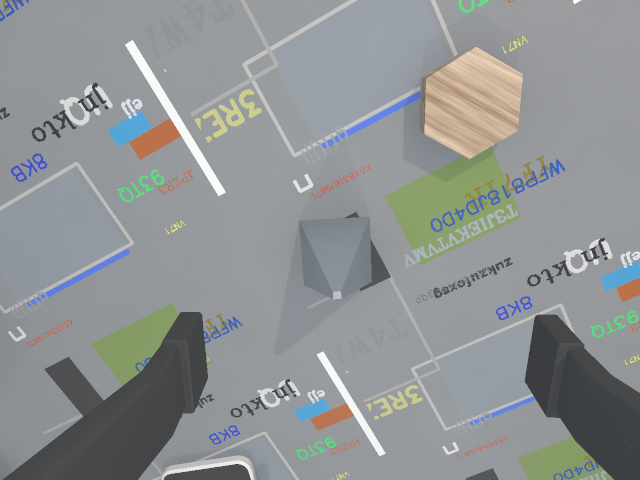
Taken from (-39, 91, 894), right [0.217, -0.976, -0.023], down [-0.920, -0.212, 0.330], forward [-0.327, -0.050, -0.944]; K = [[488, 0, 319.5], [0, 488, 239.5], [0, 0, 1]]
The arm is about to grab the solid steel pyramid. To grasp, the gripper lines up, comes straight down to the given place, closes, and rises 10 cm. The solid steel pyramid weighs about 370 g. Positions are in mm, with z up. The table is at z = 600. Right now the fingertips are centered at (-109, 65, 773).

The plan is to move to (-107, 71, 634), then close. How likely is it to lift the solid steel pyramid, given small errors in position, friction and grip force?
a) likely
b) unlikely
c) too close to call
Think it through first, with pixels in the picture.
Open fingertips: (256, 206) and (423, 206)
Their height above the table: 34 mm
Way in: clear.
Between the pads: nothing. They close 18 mm to the side of it.
Answer: b

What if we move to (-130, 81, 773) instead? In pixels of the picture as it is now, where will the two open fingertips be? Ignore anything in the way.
(143, 394) and (452, 398)

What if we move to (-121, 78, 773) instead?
(156, 369) and (471, 372)

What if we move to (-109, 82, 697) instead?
(209, 243) and (423, 244)
